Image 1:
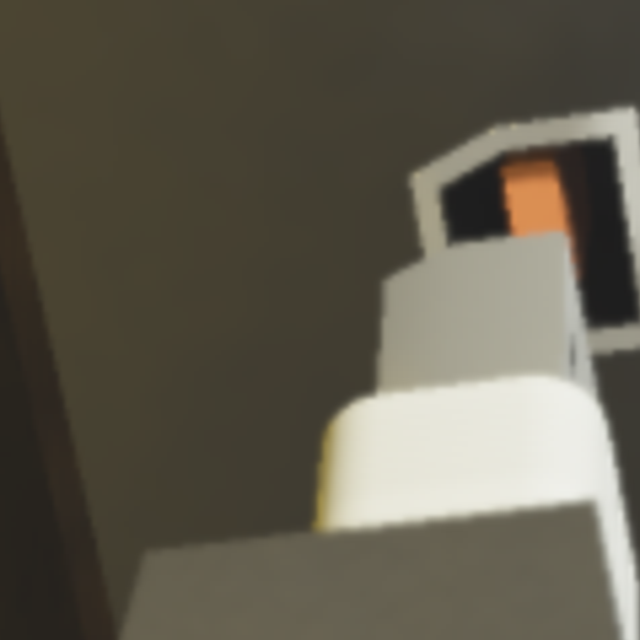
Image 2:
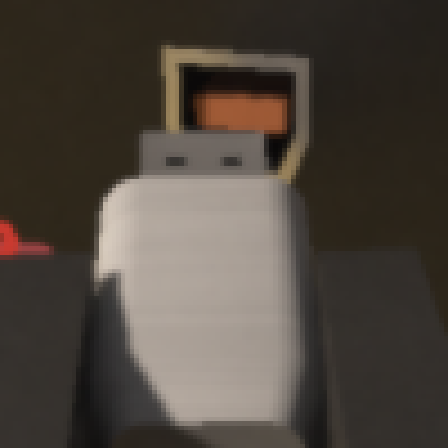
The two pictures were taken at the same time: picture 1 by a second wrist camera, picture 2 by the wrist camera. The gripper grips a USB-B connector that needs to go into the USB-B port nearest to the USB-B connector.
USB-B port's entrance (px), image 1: (538, 242)
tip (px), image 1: (490, 321)
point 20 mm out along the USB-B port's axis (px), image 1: (500, 422)
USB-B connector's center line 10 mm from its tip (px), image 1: (483, 478)
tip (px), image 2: (203, 182)
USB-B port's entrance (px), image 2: (237, 118)
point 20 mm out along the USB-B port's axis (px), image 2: (155, 226)
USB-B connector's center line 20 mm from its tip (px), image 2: (205, 302)
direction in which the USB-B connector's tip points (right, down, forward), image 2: [0.00, -0.37, 0.93]
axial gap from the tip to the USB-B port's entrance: 9 mm
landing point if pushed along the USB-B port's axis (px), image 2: (237, 136)
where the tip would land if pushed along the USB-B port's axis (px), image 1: (507, 246)

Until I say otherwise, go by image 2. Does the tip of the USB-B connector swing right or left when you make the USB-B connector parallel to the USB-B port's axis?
right

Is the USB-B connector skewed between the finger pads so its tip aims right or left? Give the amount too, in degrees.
0 degrees

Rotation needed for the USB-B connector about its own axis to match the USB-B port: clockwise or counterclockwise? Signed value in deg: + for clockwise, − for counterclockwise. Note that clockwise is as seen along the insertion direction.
0

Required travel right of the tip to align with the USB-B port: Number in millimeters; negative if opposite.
0

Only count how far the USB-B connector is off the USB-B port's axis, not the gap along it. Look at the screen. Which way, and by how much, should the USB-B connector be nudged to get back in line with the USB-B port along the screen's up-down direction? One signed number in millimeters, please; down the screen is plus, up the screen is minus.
-1 mm

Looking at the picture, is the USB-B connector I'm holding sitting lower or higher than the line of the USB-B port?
lower

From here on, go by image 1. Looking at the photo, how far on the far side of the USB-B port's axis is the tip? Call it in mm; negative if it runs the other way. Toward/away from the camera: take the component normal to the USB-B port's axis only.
0
